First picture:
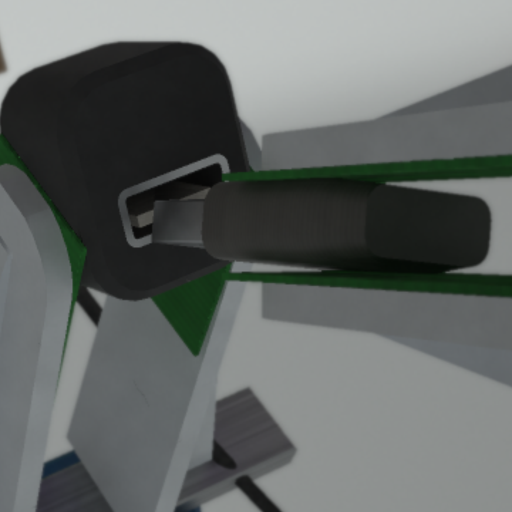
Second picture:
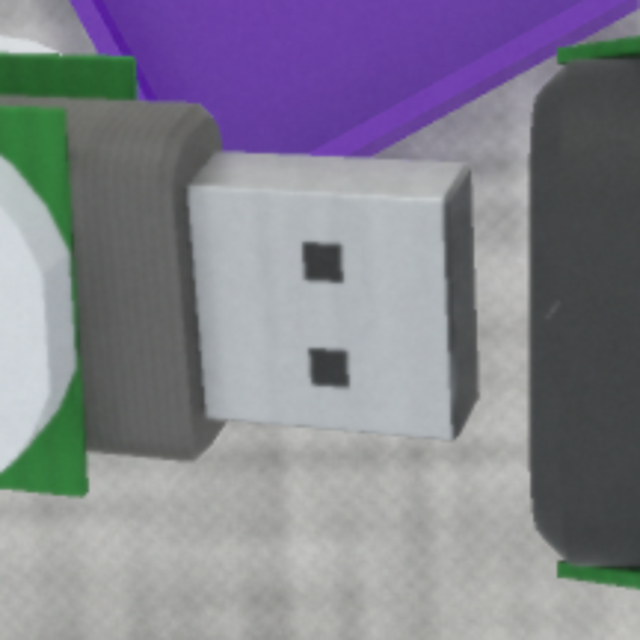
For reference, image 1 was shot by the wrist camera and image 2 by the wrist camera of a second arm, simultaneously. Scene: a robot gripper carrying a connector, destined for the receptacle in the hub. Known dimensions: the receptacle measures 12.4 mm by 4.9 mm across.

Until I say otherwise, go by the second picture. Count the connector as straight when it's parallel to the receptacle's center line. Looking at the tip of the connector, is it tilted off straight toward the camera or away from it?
Toward
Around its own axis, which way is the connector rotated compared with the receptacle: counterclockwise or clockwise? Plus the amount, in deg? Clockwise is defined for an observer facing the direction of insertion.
Clockwise, 25°
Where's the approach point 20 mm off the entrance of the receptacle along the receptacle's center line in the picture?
(111, 302)
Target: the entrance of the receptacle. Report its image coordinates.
(545, 302)
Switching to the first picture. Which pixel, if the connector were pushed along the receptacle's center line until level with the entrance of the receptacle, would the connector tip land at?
(182, 222)
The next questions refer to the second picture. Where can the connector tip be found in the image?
(464, 303)
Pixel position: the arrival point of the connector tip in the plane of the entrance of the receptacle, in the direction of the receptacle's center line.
(540, 303)
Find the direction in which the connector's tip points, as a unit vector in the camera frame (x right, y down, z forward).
[0.89, 0.07, -0.45]
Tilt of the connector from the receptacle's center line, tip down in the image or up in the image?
Down
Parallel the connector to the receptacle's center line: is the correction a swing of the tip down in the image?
No
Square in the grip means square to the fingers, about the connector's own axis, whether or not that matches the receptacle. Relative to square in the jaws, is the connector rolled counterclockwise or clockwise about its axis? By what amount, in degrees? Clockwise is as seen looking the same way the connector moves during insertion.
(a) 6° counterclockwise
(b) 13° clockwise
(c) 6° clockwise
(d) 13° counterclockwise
c
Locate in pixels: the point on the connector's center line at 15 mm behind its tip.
(146, 281)
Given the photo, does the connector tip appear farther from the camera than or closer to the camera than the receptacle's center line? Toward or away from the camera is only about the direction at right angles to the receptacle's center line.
Closer
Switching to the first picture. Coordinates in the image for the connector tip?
(198, 226)
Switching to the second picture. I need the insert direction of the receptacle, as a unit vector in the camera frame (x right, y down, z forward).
[0.94, 0.00, -0.34]
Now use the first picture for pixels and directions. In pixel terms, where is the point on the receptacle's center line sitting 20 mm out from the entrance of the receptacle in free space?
(292, 224)
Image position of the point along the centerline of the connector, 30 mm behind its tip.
(404, 226)
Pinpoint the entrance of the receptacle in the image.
(177, 200)
